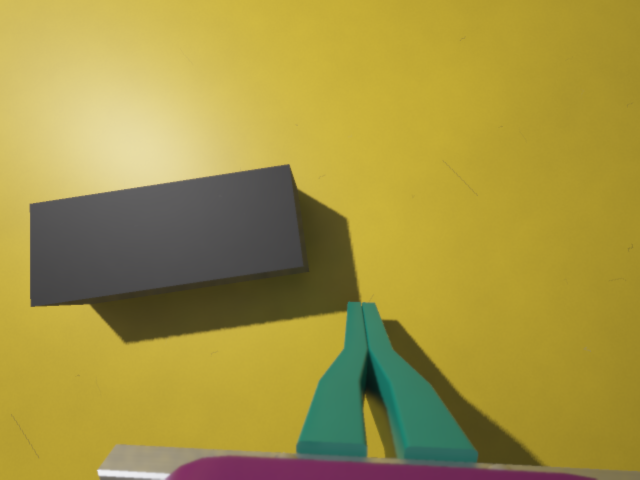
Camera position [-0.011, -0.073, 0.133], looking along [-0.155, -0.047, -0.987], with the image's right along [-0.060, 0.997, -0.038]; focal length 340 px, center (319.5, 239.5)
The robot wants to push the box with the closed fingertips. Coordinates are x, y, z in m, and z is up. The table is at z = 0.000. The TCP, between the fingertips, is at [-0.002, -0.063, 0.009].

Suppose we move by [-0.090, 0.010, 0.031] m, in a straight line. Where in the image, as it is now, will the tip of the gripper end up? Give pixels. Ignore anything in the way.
[413, 33]

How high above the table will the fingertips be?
0.040 m

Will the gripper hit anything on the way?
No.

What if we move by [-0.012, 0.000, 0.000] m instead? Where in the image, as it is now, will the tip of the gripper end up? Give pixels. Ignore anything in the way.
[361, 290]

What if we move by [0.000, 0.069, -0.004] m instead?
[554, 335]

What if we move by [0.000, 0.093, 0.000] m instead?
[631, 341]
